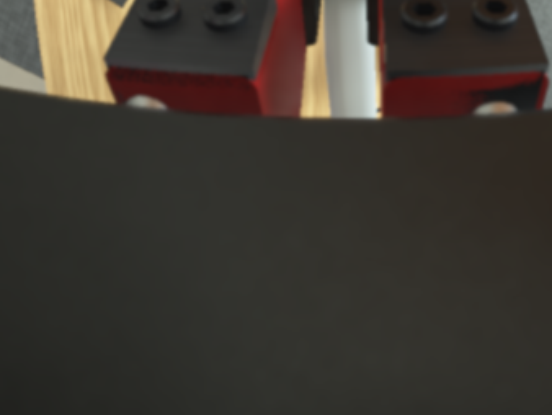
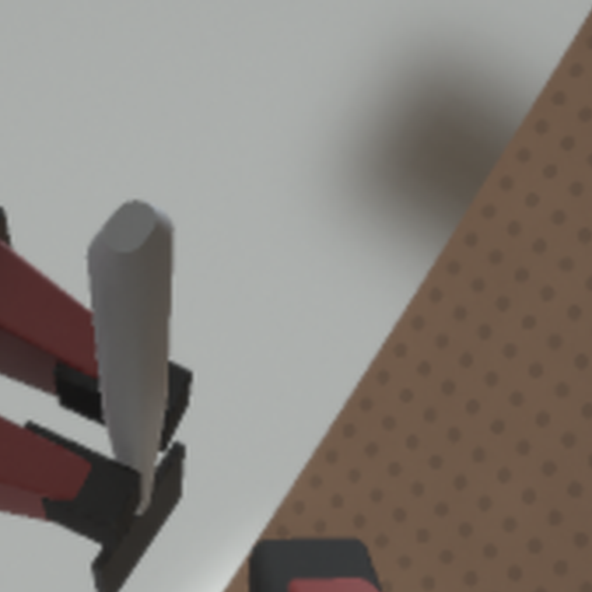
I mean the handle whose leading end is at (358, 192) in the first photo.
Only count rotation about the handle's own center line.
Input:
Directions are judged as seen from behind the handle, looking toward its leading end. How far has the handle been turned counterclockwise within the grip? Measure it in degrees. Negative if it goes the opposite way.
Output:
7.5
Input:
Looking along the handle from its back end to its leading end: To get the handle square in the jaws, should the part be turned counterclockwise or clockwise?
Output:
Clockwise
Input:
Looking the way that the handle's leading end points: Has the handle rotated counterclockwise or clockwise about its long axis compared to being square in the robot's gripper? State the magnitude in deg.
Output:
Counterclockwise, 7.5°
